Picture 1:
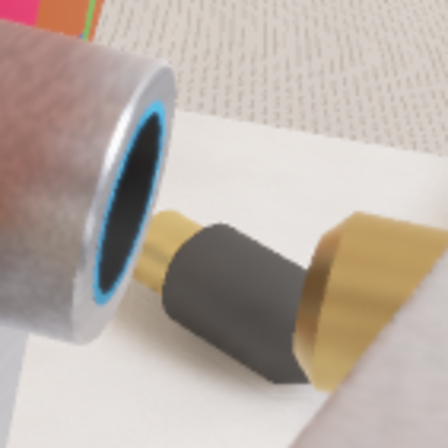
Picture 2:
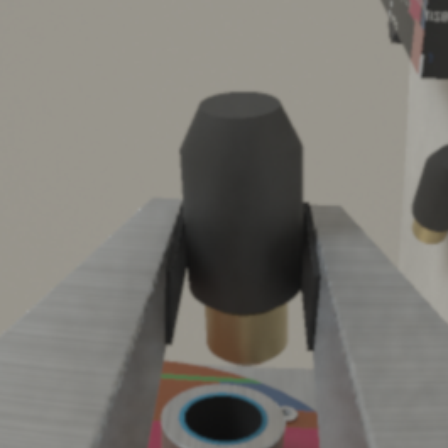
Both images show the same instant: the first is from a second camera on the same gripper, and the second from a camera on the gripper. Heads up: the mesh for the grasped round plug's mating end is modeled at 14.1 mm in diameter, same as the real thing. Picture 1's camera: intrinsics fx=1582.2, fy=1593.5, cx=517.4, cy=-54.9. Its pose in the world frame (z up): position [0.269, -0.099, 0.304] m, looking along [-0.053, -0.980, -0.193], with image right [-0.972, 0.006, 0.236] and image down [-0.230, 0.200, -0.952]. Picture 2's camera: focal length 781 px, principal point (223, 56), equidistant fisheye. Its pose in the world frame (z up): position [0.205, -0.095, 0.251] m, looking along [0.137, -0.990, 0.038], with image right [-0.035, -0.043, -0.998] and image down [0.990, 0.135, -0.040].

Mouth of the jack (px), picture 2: (223, 417)

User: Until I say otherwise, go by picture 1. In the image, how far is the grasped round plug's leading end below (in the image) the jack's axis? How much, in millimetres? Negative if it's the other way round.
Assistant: 3

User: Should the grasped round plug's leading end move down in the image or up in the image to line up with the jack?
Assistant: Up
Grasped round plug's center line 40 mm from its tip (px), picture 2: (240, 135)
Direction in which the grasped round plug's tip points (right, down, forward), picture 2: [0.04, 0.96, 0.26]
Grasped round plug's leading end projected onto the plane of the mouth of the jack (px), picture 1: (121, 246)
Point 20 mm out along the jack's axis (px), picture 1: (376, 263)

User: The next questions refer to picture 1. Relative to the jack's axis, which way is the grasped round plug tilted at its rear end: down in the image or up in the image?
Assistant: Up

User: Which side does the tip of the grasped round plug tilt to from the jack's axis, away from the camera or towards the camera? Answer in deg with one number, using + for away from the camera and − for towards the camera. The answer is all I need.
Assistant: 6

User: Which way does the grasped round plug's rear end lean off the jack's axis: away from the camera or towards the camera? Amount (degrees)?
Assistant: Towards, 6 deg
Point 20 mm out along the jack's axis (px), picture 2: (227, 326)

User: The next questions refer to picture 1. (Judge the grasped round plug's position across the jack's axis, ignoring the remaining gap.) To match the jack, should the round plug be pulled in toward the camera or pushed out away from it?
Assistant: Pulled in

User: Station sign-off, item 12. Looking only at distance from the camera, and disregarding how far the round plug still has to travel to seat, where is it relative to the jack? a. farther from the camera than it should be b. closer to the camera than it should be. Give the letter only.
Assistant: a
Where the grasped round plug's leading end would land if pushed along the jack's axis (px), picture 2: (243, 419)
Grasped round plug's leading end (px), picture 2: (247, 349)
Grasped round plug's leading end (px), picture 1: (312, 294)
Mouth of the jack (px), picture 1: (130, 202)
